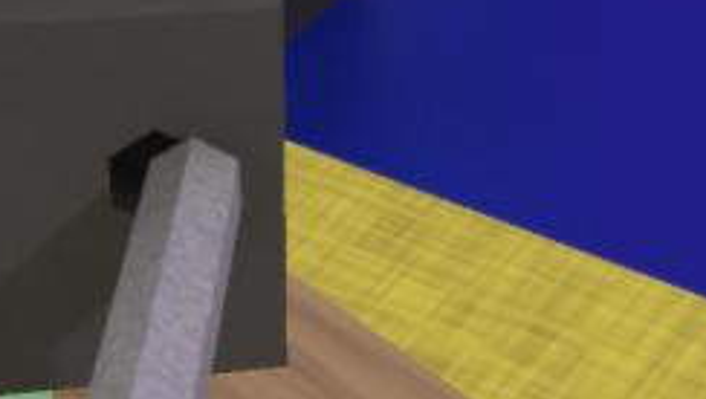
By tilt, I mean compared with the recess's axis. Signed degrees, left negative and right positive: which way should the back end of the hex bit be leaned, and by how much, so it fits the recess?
+14.1°
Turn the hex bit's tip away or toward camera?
toward
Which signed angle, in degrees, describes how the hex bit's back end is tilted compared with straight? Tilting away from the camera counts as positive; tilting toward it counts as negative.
-2.7°
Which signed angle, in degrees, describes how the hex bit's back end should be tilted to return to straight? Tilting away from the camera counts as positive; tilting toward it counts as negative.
+2.7°
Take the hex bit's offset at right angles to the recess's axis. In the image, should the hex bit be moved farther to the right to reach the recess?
No
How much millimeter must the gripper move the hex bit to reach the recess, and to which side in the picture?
3 mm to the left
